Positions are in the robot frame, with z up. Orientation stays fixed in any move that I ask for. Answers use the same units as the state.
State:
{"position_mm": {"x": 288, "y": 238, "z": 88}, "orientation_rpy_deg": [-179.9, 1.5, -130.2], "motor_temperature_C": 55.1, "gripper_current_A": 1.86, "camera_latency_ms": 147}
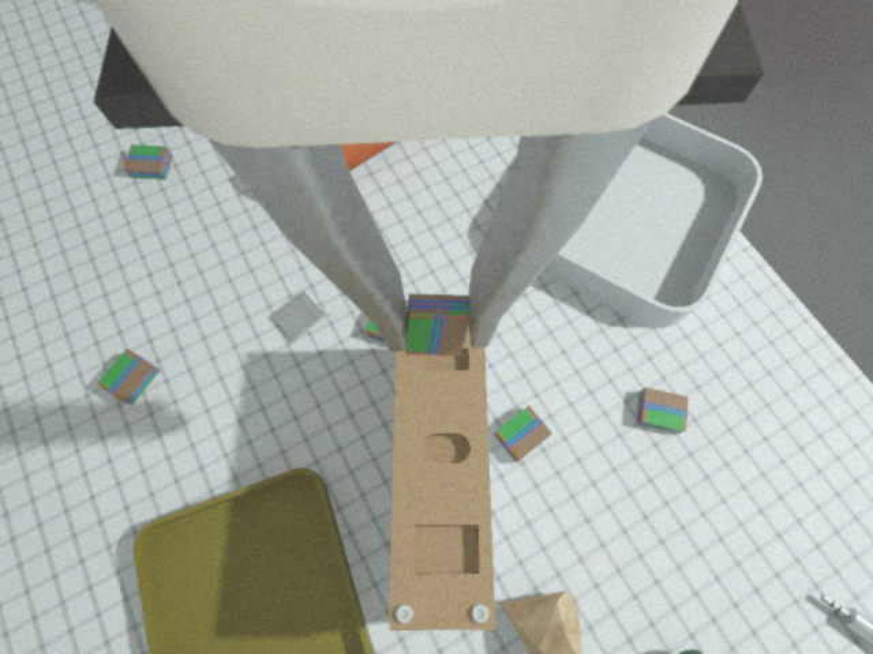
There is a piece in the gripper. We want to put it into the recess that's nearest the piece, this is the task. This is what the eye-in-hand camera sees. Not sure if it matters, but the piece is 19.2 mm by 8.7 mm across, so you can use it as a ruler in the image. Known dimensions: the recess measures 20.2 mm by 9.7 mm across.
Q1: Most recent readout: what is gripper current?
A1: 1.86 A
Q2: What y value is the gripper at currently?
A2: 238
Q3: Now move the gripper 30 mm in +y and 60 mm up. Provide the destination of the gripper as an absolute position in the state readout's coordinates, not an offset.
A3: {"x": 288, "y": 268, "z": 148}
